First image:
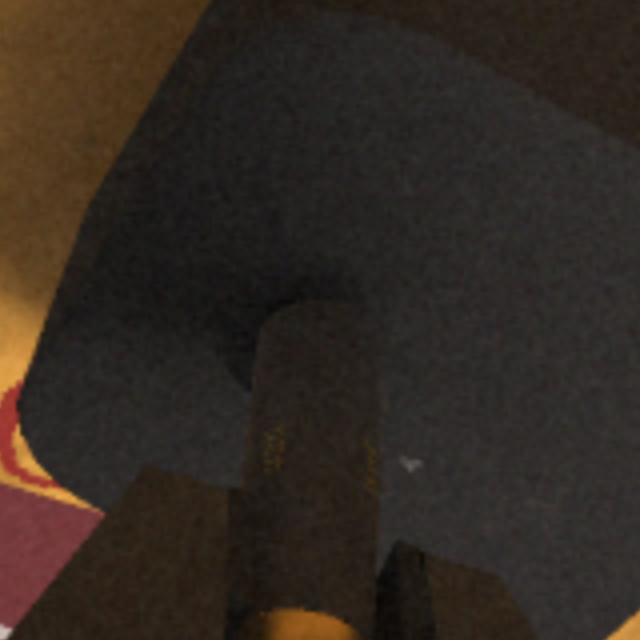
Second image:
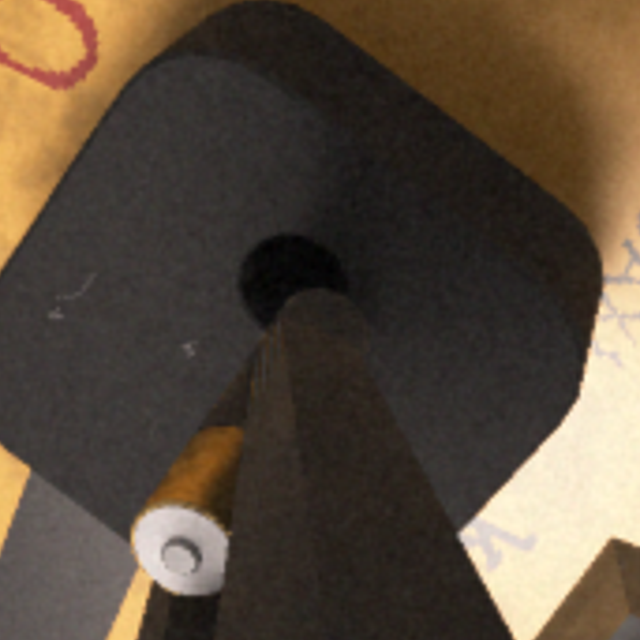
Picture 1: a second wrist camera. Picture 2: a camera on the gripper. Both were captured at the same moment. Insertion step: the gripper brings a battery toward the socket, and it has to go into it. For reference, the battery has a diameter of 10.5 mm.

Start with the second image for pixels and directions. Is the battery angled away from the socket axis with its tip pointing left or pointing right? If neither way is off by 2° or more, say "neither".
Right

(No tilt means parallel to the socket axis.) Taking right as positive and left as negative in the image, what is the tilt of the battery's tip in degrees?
3°

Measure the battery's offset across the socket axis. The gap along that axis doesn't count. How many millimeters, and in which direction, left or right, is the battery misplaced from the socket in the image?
4.5 mm, right

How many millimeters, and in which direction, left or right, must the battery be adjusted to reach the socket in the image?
4.5 mm, left

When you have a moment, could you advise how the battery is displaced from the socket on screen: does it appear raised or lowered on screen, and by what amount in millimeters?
Lowered, 3.4 mm

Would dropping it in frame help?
No

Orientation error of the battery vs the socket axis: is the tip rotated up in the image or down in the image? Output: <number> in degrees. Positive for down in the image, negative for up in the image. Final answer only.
-4
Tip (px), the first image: (322, 344)
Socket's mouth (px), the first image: (294, 359)
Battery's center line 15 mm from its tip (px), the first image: (310, 485)
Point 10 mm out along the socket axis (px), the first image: (276, 444)
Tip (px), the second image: (325, 329)
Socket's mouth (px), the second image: (292, 287)
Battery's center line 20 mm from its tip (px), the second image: (268, 419)
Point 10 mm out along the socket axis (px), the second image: (268, 322)
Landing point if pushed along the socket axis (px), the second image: (331, 319)
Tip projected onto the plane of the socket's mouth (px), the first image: (327, 319)
